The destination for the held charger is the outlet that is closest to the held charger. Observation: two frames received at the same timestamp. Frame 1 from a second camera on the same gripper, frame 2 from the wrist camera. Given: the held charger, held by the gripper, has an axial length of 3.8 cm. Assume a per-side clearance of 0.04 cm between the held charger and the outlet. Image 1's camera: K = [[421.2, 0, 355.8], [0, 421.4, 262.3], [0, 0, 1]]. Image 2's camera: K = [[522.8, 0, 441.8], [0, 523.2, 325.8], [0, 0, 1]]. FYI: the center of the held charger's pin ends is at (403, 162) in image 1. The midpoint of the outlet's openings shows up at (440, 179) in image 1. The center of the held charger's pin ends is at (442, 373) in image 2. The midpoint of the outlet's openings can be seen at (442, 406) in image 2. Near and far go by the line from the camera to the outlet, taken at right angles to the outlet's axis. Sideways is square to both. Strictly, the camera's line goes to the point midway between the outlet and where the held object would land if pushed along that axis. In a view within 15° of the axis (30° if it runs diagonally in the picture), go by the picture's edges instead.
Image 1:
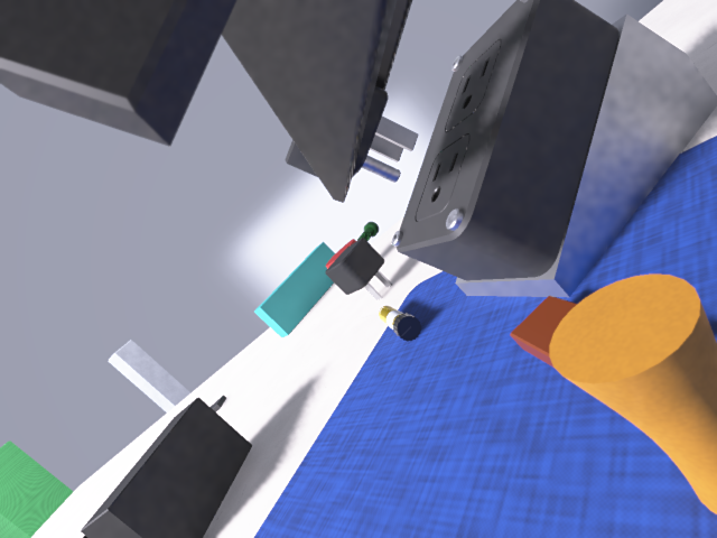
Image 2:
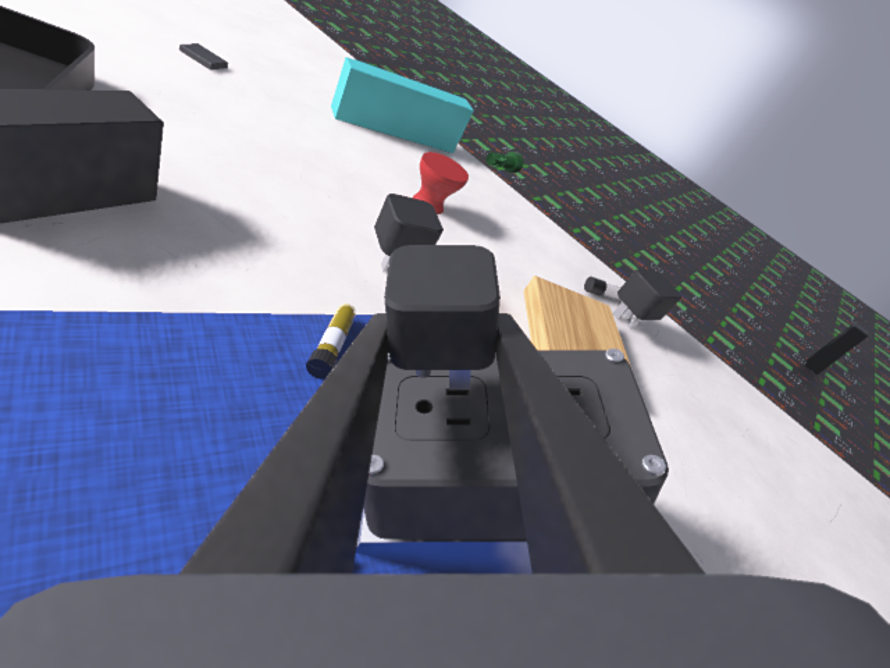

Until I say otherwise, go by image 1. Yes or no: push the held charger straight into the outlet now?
Yes. It's lined up and straight, so push it straight in.
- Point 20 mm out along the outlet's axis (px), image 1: (391, 156)
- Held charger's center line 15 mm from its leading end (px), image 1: (365, 143)
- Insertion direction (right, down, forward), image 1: [0.90, 0.36, 0.24]
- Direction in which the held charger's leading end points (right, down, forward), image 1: [0.90, 0.36, 0.24]
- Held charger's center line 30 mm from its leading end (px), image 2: (442, 296)
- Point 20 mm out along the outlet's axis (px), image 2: (442, 363)
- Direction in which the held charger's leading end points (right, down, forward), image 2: [0.00, 0.76, 0.65]
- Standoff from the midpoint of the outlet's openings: 15.2 mm
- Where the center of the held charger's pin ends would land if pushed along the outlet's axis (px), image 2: (442, 405)
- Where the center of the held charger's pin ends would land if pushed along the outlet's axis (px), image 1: (440, 179)
